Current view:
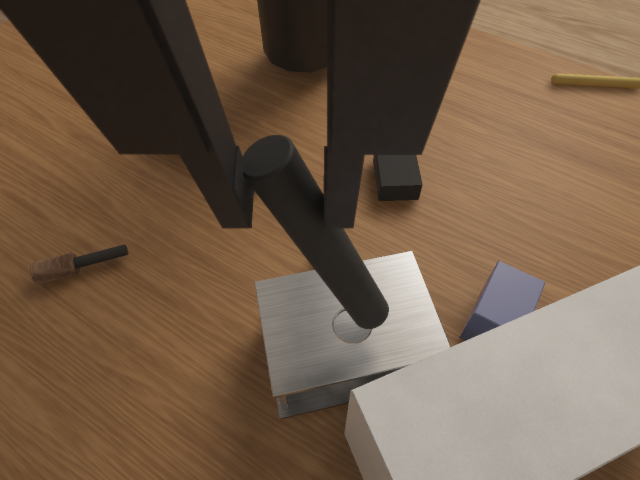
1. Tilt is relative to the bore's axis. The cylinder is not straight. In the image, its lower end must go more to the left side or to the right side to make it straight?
left

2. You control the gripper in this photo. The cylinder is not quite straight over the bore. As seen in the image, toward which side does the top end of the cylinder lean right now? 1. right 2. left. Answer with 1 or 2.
2

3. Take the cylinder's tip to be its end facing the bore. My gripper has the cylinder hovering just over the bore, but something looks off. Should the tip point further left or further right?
Further left.

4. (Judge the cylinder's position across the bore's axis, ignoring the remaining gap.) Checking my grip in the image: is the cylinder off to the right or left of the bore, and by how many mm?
Right, 7 mm

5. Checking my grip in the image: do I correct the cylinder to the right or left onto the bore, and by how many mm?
Left, 7 mm

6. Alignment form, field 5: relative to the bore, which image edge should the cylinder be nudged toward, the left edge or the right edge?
Left edge

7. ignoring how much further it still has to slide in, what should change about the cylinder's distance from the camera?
make it farther

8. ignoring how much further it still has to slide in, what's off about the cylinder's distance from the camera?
it's too close
